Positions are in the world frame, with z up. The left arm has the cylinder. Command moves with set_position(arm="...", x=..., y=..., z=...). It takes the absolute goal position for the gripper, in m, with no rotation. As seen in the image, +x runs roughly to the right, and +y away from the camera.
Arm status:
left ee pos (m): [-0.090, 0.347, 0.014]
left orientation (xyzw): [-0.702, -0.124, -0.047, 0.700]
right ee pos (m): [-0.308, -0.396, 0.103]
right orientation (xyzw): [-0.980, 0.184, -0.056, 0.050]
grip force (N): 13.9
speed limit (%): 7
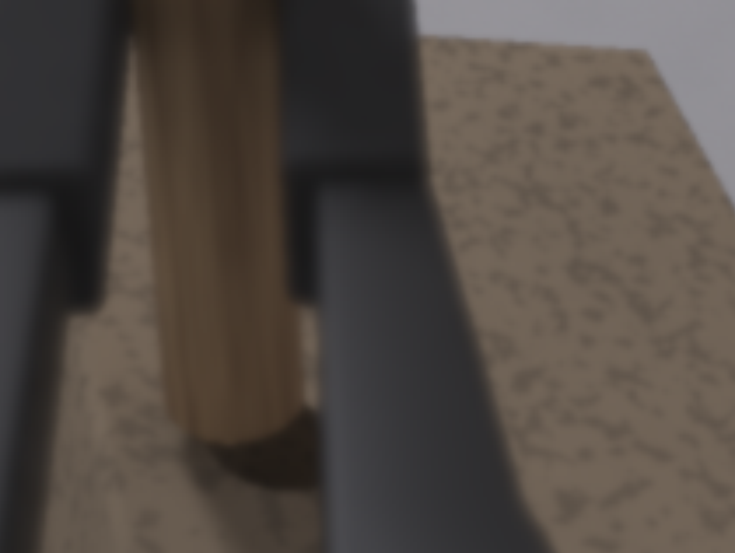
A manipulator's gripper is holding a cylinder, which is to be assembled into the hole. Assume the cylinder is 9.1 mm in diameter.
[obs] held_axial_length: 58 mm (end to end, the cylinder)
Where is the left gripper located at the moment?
[-0.090, 0.347, 0.014]
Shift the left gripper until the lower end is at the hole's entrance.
set_position(arm="left", x=-0.087, y=0.347, z=0.012)
